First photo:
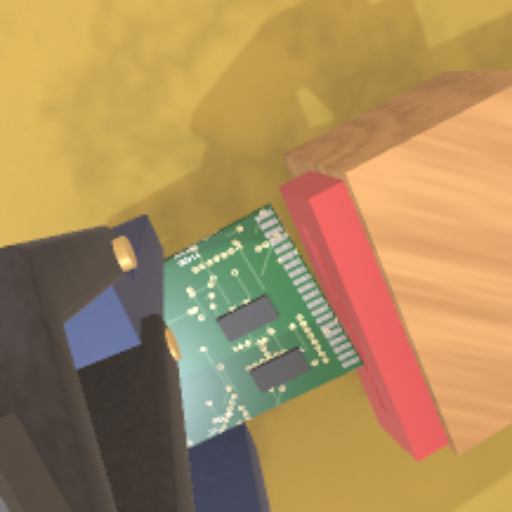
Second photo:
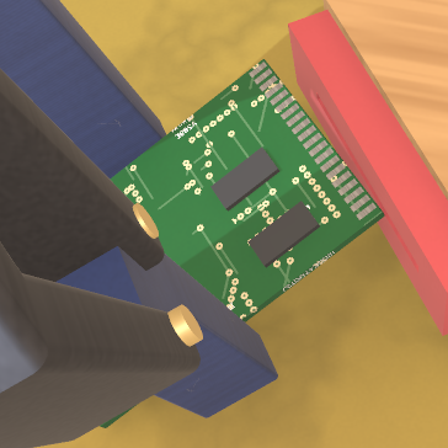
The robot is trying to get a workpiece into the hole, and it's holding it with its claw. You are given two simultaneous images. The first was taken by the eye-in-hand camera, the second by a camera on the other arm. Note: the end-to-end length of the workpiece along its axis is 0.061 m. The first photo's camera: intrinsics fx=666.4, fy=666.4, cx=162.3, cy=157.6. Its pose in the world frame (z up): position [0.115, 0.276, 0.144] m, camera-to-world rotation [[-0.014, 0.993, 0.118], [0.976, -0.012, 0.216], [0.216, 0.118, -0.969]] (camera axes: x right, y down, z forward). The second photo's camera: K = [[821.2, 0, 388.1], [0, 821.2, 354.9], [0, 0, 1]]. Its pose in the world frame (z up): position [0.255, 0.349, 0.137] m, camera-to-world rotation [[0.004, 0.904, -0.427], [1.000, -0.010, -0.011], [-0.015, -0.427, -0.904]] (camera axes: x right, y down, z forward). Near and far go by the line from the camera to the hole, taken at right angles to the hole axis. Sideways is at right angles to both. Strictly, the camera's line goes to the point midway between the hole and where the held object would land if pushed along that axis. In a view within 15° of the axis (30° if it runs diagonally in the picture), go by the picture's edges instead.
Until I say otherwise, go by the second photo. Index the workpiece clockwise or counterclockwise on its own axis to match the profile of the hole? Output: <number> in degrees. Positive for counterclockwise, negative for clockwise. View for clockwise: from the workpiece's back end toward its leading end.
1.2
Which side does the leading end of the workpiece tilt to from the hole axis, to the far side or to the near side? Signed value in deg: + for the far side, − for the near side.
-9.9
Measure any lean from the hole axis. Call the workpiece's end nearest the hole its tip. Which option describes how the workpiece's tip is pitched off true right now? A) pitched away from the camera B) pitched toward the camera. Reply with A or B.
B
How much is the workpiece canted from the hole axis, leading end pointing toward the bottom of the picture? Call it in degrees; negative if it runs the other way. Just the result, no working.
-15.7
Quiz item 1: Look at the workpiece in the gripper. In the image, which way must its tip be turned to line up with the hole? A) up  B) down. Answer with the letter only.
B
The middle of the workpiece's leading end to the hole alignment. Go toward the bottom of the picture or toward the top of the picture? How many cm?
1.0 cm down
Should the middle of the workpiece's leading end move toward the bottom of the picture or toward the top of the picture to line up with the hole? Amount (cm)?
1.0 cm down
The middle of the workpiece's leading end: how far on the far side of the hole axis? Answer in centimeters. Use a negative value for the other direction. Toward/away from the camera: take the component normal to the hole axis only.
0.7
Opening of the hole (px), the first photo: (350, 328)
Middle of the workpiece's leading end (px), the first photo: (318, 286)
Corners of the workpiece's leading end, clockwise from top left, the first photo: (270, 203), (362, 360), (364, 364), (271, 206)
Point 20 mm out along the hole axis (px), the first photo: (267, 374)
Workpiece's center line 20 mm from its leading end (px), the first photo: (233, 328)
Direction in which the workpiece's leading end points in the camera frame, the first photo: [0.86, -0.48, -0.17]
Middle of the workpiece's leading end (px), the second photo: (321, 133)
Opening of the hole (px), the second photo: (364, 177)
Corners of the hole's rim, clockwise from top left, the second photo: (316, 91), (418, 266), (418, 272), (317, 99)
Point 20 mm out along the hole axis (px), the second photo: (258, 220)
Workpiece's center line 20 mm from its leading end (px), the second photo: (233, 201)
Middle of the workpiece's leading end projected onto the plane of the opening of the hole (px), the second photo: (336, 127)
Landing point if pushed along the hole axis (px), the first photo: (330, 279)
